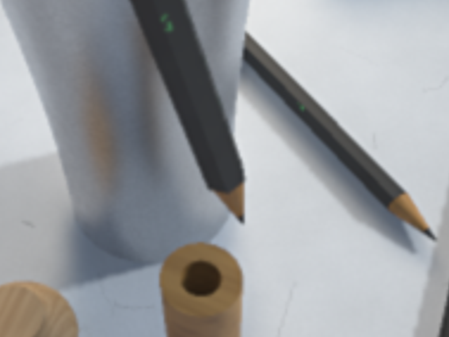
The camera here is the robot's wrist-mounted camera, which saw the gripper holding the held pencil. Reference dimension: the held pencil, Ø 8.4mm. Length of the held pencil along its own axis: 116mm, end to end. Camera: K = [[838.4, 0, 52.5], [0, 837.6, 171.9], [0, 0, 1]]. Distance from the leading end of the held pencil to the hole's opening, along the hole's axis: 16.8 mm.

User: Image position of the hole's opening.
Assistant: x=200, y=278

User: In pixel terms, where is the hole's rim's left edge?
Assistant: x=180, y=278

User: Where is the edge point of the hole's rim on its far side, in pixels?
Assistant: x=201, y=260

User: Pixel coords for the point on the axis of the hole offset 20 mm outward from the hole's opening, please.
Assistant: x=198, y=230

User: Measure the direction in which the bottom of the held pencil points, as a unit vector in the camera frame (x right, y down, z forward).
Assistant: [0.37, 0.61, 0.70]

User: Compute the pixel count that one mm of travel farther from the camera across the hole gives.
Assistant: 4.1

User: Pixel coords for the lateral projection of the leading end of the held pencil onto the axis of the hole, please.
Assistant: x=199, y=238

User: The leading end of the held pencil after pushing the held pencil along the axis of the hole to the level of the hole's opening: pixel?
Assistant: x=241, y=263

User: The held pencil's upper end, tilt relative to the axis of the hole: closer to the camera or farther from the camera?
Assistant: Farther

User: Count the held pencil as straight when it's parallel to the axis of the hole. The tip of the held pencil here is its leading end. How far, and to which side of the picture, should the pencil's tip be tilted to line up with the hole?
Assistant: 13.3° to the left

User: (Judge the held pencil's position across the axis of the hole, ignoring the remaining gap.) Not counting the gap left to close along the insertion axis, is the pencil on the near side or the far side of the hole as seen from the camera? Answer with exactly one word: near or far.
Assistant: far

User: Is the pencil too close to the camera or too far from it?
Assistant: Too far
